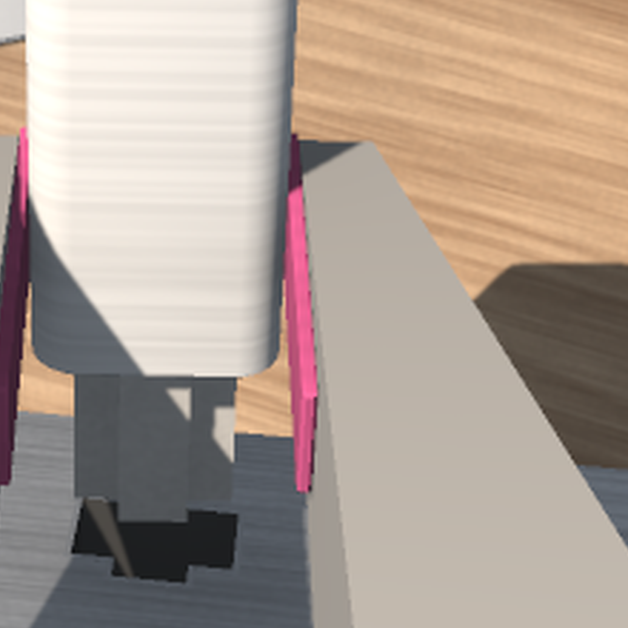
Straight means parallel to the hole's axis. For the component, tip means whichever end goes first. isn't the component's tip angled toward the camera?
no

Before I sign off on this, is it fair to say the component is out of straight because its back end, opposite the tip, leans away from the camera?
No

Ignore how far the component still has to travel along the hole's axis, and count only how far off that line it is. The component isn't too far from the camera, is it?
No, it isn't.

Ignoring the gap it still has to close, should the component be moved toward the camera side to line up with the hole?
No

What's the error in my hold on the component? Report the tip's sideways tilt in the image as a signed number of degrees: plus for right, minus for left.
2°

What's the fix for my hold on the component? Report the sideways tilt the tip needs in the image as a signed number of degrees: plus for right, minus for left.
-2°

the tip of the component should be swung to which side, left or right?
left

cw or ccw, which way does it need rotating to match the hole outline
cw

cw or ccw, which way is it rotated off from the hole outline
ccw
